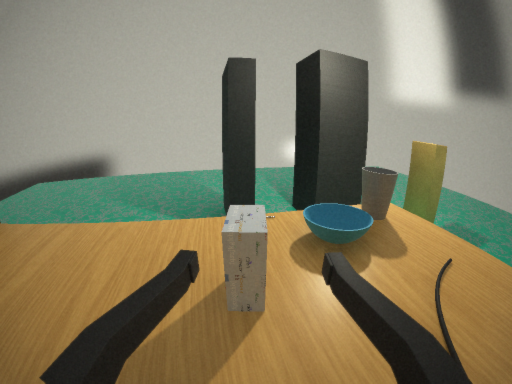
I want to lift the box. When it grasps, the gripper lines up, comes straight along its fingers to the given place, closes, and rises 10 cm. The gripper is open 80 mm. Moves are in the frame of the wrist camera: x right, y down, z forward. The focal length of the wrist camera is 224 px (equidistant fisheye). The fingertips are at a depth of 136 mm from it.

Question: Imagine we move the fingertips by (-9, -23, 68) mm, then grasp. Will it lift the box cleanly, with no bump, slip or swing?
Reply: Yes.

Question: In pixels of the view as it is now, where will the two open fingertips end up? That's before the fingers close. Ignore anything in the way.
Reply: (206, 215) and (293, 216)

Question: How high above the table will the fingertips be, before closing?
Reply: 94 mm
